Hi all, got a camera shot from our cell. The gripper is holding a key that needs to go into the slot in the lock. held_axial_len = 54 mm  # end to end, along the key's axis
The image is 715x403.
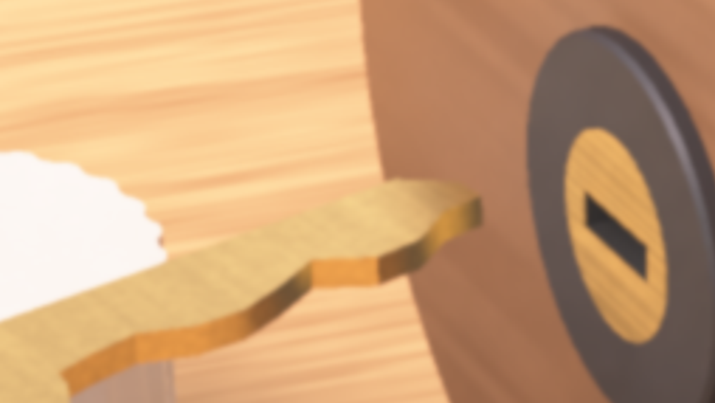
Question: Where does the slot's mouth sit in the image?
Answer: (615, 235)
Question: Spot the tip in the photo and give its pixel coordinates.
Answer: (470, 203)
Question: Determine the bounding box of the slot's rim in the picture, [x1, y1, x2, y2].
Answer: [584, 188, 647, 283]
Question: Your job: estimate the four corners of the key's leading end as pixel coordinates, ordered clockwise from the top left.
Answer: (459, 181), (481, 195), (482, 225), (460, 211)
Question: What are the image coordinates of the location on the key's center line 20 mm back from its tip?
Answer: (205, 300)
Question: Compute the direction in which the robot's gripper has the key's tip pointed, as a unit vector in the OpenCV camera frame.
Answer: [0.82, -0.28, 0.50]
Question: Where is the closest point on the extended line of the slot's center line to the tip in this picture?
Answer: (471, 271)
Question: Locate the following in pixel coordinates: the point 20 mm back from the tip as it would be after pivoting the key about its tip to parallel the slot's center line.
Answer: (178, 275)
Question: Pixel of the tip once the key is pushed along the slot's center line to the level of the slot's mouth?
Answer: (616, 168)
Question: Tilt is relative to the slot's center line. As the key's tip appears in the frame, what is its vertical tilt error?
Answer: Tip tilted up
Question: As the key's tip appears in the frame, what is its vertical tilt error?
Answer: Tip tilted up
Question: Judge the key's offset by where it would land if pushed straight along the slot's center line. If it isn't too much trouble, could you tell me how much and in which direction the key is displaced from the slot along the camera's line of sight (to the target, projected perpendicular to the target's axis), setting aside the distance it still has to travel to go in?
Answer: 3 mm toward the camera
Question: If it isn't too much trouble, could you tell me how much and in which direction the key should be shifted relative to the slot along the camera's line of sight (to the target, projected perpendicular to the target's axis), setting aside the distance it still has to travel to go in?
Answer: 3 mm away from the camera
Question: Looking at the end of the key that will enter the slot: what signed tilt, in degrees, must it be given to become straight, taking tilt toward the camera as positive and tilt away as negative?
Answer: 8.5°
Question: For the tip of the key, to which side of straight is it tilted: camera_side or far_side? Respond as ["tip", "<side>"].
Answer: ["tip", "far_side"]
